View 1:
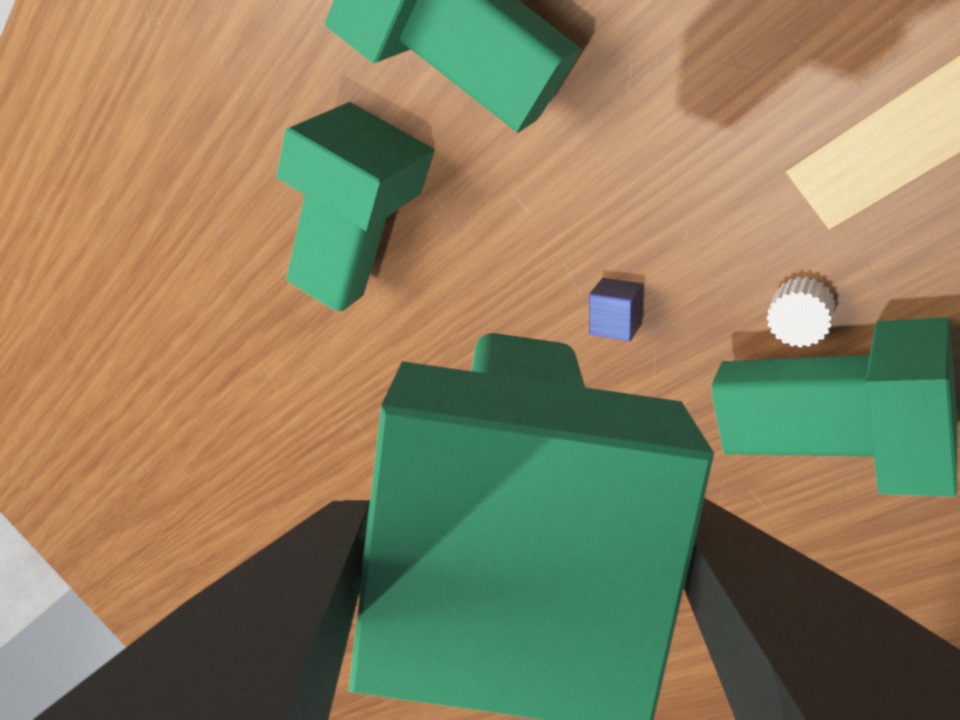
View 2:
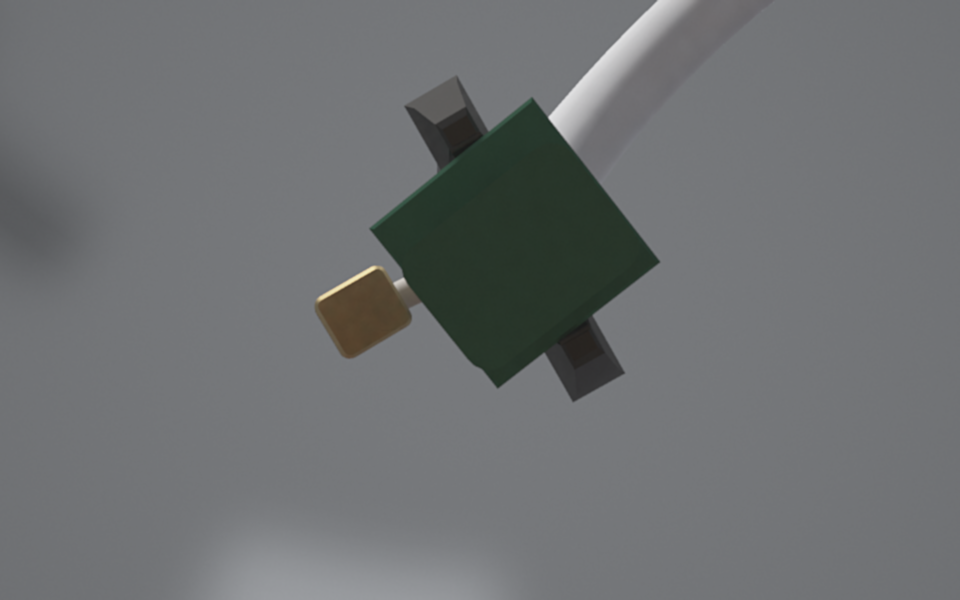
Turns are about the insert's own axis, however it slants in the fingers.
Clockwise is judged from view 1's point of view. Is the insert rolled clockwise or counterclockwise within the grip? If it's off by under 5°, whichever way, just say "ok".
clockwise
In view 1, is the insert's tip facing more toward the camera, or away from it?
away
